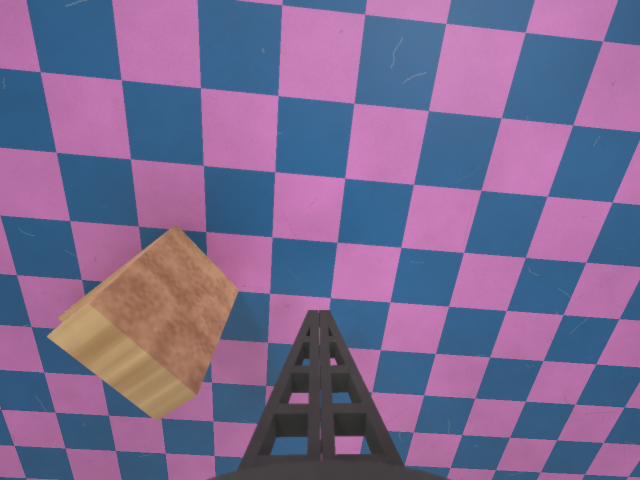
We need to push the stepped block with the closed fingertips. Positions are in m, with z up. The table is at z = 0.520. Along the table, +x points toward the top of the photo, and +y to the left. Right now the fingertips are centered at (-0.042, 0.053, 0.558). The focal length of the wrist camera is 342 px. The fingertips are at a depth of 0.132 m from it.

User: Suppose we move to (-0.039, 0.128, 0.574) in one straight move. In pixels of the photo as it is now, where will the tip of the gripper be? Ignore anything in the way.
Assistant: (95, 339)

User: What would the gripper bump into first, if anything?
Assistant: The stepped block
